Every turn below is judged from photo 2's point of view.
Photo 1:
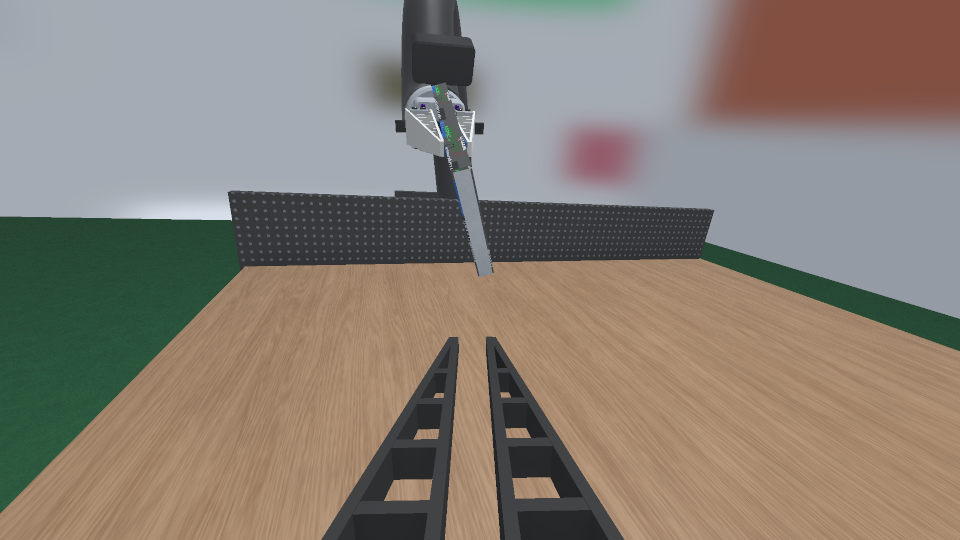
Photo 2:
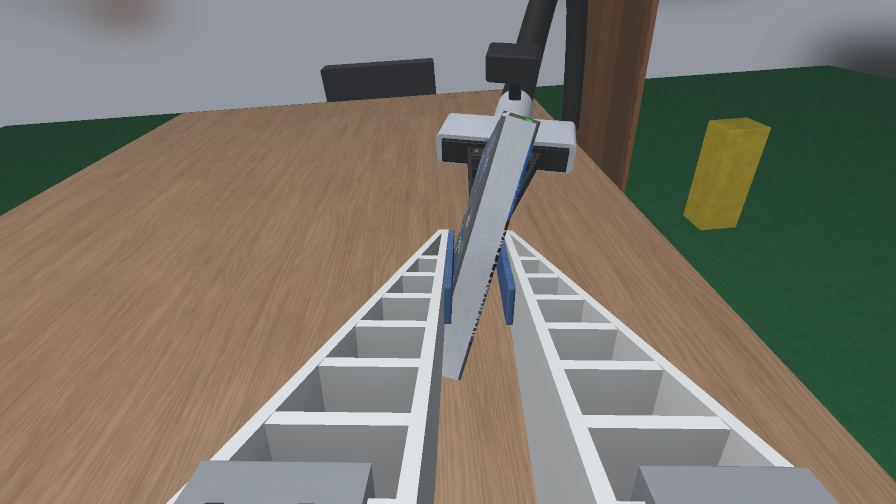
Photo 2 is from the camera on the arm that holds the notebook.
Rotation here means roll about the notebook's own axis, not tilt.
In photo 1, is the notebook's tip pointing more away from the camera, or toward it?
Toward
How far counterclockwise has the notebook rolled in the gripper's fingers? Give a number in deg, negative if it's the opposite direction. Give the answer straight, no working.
-15.6
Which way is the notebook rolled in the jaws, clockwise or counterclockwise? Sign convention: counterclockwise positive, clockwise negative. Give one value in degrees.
-15.6
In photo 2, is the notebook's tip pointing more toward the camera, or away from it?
Away
